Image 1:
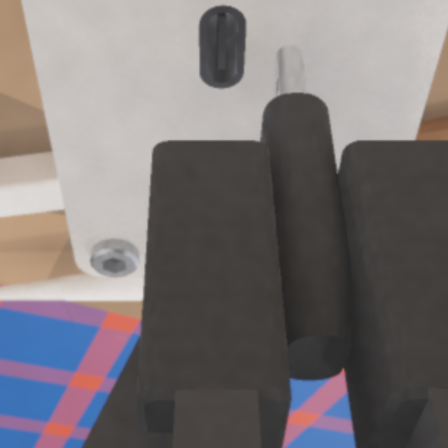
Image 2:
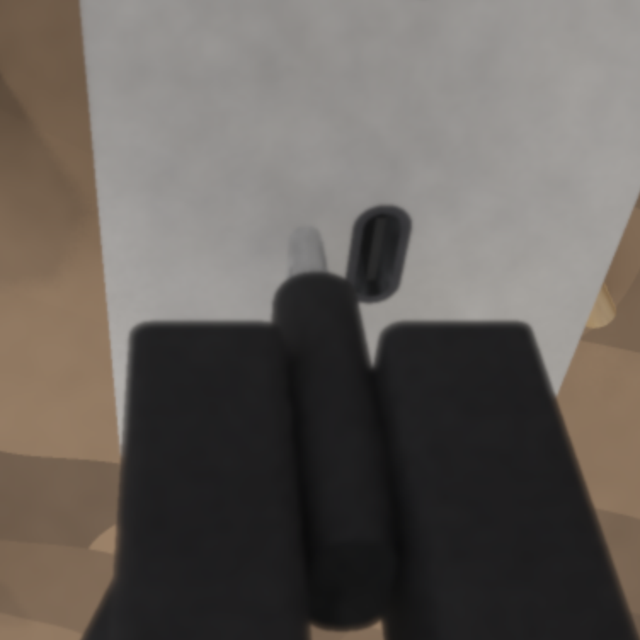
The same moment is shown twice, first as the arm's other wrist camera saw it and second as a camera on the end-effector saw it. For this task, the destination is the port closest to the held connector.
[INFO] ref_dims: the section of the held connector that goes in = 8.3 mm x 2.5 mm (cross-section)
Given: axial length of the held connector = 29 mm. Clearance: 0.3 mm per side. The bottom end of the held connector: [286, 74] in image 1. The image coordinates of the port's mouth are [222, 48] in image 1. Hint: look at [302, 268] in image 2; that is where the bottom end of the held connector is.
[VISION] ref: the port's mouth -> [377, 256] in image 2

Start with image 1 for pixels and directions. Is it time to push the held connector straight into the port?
No. Swing the held connector's tail end 6° towards the camera, pivoting on its leading end. Move the held connector 6.1 mm left and 1.8 mm towards the camera. Then slide it straight in.
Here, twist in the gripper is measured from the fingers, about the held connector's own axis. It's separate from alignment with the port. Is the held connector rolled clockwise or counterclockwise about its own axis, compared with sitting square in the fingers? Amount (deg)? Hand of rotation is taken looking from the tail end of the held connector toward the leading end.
0°
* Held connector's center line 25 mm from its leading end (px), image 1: [310, 307]
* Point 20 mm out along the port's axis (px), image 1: [227, 202]
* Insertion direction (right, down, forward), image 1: [-0.01, -0.71, 0.70]
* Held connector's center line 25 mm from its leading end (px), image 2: [340, 526]
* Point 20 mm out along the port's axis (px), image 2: [418, 457]
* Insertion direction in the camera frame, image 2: [-0.01, -0.71, 0.70]
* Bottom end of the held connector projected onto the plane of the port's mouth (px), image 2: [299, 246]
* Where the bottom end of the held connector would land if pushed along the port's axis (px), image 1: [284, 57]
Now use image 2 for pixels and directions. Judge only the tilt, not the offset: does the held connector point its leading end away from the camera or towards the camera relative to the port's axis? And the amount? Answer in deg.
Away, 6°
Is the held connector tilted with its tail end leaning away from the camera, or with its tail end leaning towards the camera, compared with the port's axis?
Towards
